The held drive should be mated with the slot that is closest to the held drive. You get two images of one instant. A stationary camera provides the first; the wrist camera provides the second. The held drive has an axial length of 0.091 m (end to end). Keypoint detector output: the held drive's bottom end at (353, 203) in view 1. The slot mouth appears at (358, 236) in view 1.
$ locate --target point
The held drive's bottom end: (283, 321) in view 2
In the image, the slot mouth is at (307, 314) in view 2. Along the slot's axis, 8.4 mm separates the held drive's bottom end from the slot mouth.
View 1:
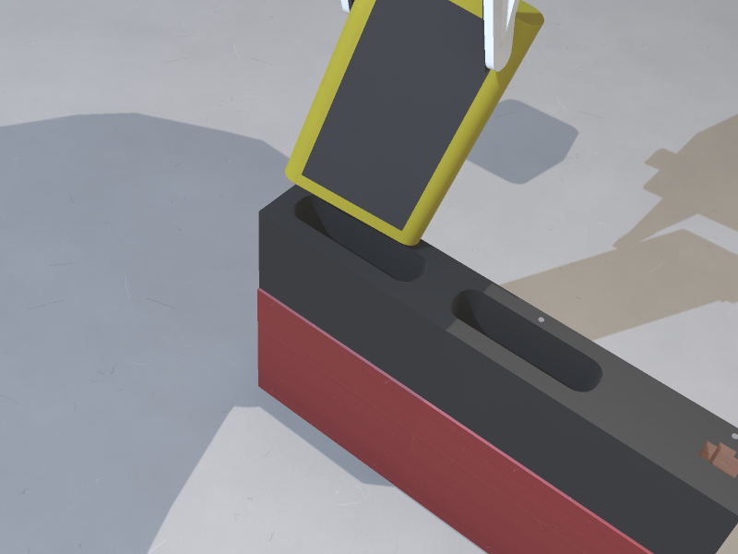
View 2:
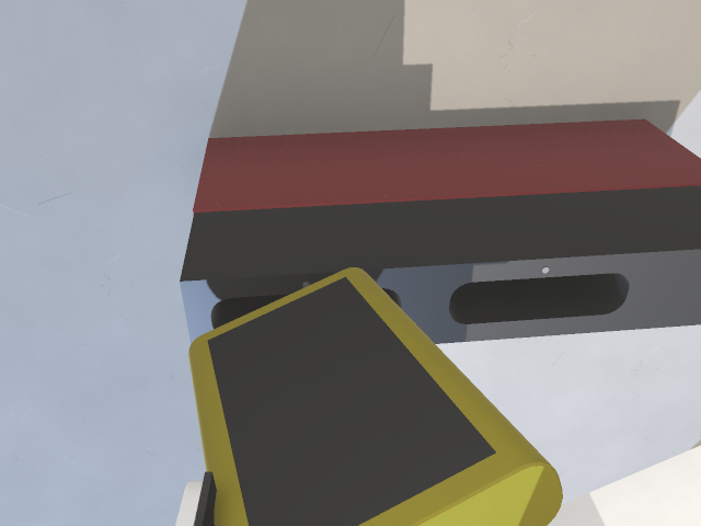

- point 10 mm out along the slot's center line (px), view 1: (360, 215)
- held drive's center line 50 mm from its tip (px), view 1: (408, 89)
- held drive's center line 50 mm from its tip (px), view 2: (332, 419)
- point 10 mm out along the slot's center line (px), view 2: (309, 336)
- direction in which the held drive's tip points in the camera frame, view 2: [-0.29, -0.32, 0.90]
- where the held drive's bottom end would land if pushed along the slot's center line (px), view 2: (283, 303)
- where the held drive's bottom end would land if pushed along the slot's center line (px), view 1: (351, 220)
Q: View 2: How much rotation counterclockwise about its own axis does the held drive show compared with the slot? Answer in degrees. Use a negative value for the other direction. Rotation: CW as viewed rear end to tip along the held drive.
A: 17
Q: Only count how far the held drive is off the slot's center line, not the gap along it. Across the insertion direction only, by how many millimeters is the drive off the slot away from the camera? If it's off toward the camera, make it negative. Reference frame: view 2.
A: -4 mm
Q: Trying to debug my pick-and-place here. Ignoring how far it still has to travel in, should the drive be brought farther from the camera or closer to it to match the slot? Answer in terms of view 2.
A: Farther
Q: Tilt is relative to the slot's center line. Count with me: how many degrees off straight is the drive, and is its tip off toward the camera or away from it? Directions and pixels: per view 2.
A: 13 degrees, away from the camera.
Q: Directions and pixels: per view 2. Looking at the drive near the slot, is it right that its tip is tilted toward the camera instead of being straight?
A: No
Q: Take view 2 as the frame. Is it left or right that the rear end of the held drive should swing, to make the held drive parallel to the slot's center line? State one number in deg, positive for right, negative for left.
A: -11
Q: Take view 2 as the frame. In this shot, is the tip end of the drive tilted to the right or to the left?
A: It's tilted to the left.
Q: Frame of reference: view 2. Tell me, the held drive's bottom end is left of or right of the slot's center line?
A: left
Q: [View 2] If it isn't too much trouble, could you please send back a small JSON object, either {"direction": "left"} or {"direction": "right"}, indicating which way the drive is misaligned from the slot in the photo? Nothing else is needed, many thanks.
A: {"direction": "left"}
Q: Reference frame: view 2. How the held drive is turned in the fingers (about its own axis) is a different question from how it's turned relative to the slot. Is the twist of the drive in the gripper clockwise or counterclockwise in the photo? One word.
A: counterclockwise
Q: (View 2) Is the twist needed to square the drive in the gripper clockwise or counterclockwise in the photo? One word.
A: clockwise
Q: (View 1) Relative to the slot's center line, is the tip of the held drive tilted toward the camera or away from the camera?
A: toward
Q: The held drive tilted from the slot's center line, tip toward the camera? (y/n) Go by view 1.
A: yes
